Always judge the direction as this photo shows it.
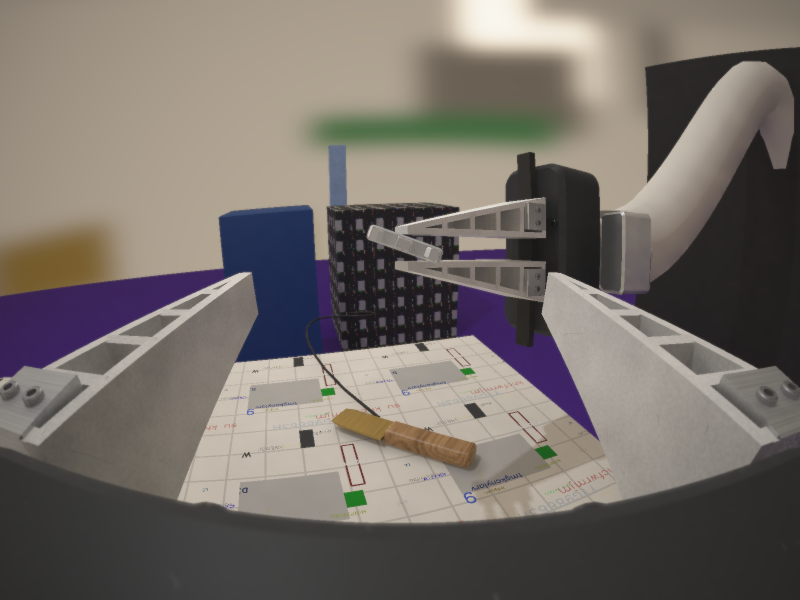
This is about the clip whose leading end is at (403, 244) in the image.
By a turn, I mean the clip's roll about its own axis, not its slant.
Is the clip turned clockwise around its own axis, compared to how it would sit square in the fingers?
Yes
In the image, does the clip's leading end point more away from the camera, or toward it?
Toward
